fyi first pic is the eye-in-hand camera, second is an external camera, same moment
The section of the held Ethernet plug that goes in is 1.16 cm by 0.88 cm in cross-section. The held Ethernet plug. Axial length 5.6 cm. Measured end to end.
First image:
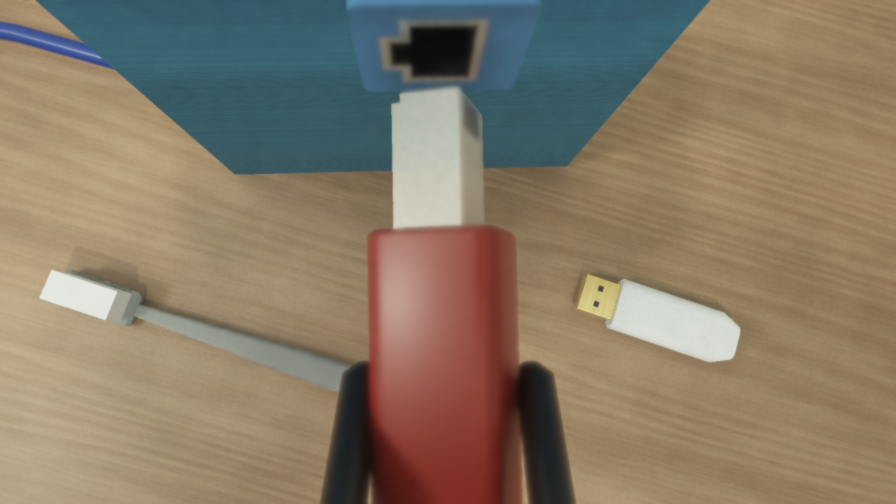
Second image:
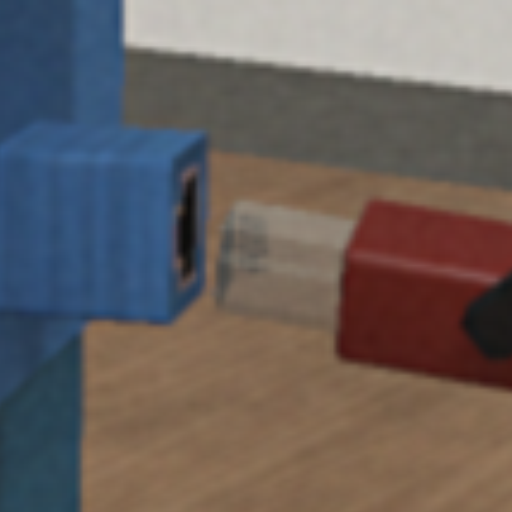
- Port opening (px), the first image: x=441, y=53
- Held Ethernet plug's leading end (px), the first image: x=443, y=103
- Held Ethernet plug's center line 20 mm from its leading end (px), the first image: x=447, y=275
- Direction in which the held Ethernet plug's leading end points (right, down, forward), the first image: [-0.02, -1.00, 0.04]
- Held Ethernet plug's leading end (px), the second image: x=226, y=255
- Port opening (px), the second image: x=188, y=227
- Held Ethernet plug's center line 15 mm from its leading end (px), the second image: x=351, y=277
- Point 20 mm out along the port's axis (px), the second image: x=357, y=238
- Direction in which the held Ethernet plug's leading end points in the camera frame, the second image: [-0.98, -0.17, 0.11]
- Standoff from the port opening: 5 mm
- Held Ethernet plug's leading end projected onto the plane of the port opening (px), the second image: x=188, y=252
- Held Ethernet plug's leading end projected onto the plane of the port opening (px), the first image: x=441, y=66
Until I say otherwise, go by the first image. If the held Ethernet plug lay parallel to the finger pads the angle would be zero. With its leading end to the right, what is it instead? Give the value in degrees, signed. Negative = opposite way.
-1.2
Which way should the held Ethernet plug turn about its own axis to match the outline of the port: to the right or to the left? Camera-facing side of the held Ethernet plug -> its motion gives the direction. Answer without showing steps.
Right
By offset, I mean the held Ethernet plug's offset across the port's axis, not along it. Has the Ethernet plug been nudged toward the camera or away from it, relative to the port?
Away from it
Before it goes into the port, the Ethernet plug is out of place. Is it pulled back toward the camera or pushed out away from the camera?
Pushed out
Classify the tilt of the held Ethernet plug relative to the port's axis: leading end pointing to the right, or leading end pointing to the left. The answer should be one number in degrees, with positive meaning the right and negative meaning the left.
1.1
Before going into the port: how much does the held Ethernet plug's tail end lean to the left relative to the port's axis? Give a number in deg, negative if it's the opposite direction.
1.1
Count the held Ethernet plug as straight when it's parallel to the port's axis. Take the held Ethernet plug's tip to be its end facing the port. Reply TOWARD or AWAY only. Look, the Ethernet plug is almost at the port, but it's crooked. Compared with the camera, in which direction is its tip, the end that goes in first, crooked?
TOWARD
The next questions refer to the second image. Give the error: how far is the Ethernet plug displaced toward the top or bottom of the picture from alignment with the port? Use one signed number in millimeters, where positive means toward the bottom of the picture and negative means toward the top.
+3 mm
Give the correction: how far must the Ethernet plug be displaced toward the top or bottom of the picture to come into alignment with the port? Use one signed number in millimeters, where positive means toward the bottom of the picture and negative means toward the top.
-3 mm
